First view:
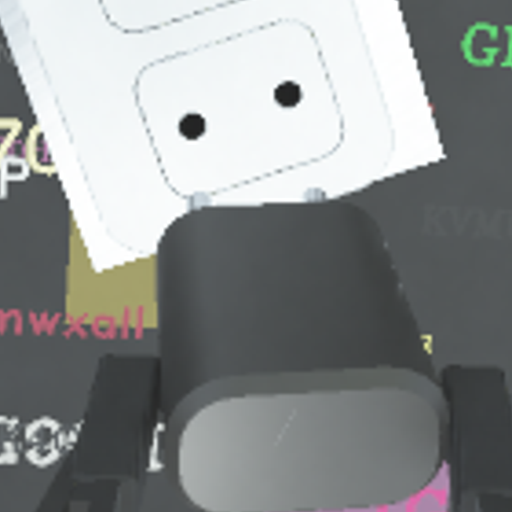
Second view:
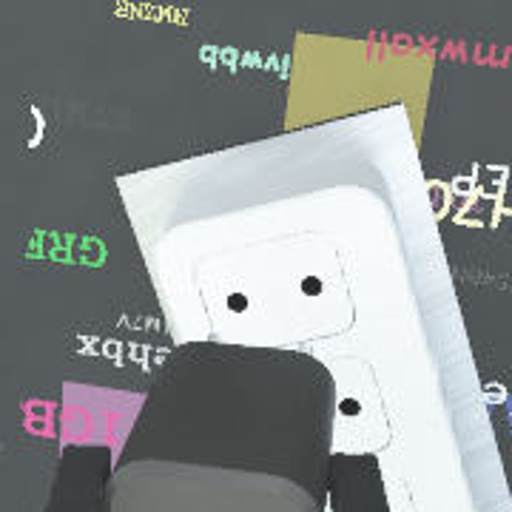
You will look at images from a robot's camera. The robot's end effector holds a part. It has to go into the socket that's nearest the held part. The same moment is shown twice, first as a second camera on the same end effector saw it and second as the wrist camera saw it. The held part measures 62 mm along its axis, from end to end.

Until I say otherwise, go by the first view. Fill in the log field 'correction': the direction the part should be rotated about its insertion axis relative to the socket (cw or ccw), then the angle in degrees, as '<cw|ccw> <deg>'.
ccw 18
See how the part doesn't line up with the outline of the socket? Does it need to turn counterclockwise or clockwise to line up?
counterclockwise
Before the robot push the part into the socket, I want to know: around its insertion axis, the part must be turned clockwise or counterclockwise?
Counterclockwise
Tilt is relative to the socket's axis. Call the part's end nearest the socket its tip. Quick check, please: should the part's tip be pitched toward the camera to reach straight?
No
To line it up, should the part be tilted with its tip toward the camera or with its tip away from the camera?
Tilt it 4° with its tip away from the camera.
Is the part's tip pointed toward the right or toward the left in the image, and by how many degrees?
Toward the left, 2°
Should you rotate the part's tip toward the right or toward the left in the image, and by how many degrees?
Toward the right, 2°
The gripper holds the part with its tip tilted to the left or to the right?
The tip is tilted to the left.
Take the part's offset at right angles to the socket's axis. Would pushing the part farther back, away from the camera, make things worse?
Yes
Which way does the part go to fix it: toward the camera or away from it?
Toward the camera, 4.1 mm.
